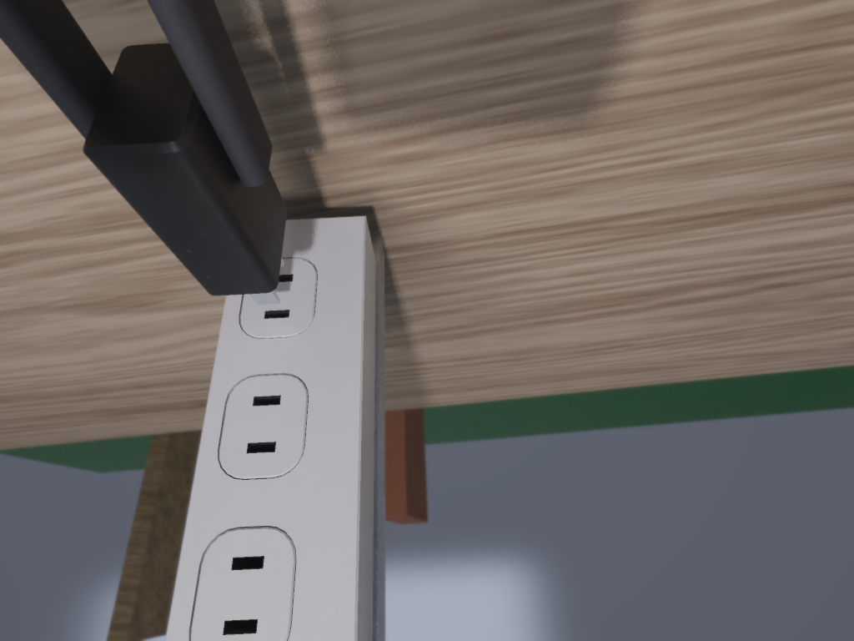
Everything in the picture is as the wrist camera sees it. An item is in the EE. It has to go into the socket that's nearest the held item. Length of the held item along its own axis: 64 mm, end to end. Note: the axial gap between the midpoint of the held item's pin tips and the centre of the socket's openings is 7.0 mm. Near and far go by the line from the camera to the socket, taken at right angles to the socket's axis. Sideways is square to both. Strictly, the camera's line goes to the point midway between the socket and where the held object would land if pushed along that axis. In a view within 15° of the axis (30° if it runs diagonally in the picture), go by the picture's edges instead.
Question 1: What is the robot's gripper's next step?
It's lined up and straight, so slide it straight in.
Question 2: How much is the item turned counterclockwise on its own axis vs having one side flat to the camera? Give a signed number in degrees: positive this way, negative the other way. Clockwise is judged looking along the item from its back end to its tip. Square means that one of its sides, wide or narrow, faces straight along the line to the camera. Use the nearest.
-32
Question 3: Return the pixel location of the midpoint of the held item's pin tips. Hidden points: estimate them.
(271, 283)
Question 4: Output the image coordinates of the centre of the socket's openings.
(279, 295)
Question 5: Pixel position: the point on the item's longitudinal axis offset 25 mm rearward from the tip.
(238, 230)
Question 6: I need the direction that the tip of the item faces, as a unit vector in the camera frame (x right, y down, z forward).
[0.03, 0.45, 0.89]
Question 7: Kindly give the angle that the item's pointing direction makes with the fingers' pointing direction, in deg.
1
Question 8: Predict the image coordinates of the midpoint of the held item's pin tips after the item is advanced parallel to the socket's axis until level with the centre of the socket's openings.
(279, 295)
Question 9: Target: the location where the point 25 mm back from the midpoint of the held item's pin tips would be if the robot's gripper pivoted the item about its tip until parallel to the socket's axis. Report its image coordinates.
(239, 230)
